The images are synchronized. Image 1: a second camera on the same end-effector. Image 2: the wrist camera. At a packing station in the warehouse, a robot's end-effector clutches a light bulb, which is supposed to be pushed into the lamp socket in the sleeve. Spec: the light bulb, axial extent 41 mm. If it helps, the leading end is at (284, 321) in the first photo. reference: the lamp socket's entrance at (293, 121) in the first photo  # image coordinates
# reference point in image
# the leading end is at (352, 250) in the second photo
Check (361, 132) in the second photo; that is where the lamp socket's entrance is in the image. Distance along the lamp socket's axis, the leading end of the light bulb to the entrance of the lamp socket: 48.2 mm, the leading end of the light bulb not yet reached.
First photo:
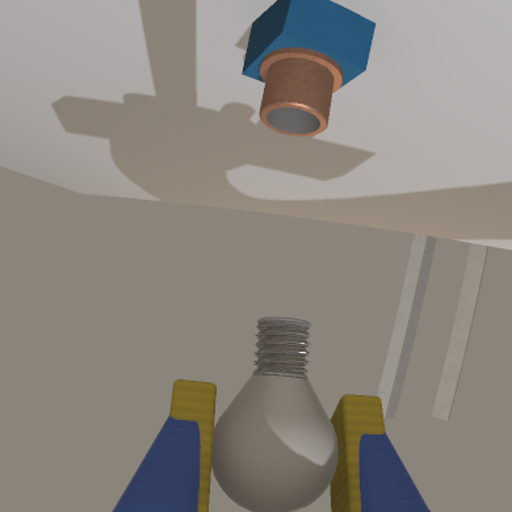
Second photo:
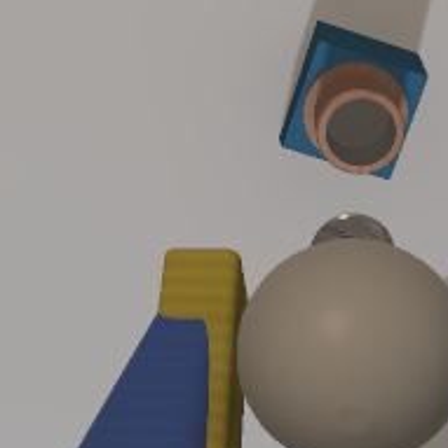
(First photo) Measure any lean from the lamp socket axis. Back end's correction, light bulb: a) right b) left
b
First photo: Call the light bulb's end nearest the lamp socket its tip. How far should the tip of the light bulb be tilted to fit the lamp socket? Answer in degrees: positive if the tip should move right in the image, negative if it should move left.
+4°
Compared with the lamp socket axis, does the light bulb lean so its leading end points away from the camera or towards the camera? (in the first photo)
away
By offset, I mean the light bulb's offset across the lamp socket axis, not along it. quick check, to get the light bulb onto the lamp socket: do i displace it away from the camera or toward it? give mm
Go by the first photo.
away from the camera, 3 mm
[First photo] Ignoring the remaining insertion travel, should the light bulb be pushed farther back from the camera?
Yes.
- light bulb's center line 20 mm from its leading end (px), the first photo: (277, 416)
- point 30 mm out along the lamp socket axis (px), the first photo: (273, 239)
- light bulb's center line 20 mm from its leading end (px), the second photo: (352, 321)
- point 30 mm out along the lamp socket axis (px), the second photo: (376, 185)
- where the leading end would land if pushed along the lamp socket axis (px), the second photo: (334, 148)
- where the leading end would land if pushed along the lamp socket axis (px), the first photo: (315, 119)
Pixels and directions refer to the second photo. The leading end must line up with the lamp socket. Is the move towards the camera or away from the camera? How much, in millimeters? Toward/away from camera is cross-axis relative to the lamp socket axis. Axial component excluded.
2 mm towards
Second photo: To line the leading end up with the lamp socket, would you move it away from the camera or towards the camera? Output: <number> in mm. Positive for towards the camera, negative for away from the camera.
2
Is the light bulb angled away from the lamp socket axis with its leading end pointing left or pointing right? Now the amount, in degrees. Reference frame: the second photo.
5° right
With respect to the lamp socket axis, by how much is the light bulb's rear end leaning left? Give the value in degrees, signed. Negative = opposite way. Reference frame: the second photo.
5
